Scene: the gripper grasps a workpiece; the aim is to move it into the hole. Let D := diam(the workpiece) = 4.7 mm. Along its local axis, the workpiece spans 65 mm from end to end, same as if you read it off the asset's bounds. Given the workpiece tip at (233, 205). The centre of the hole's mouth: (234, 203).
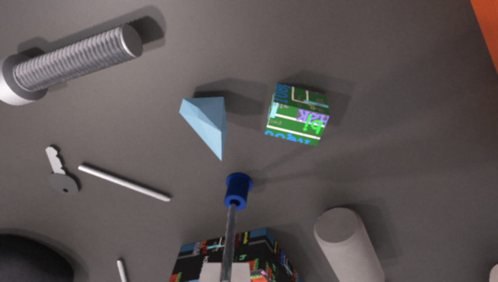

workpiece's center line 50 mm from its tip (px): (227, 260)
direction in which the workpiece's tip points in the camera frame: [0.00, -0.30, 0.95]
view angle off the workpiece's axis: 29°
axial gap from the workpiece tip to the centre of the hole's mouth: 5.2 mm
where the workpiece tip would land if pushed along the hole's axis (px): (234, 199)
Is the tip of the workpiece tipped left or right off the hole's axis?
left
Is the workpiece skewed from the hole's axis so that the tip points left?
yes
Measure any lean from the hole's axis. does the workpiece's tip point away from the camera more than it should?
yes
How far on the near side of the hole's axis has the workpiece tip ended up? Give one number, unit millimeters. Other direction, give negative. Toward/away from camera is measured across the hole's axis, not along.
3.7
